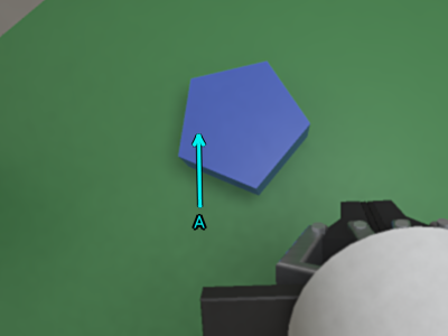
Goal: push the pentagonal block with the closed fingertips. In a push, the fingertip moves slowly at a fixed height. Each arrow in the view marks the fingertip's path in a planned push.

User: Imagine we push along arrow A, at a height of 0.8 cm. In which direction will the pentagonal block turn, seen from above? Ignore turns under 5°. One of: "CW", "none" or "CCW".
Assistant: CW
